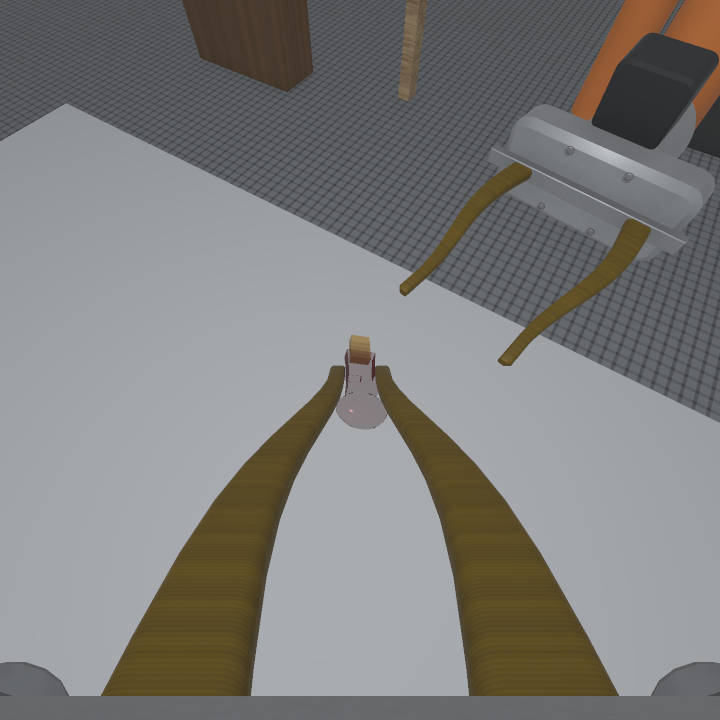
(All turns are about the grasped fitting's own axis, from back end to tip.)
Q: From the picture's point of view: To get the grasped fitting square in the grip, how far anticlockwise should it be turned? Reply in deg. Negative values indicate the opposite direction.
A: 14
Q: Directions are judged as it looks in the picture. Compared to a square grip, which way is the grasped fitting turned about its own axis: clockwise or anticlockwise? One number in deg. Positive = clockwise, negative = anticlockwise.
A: 14
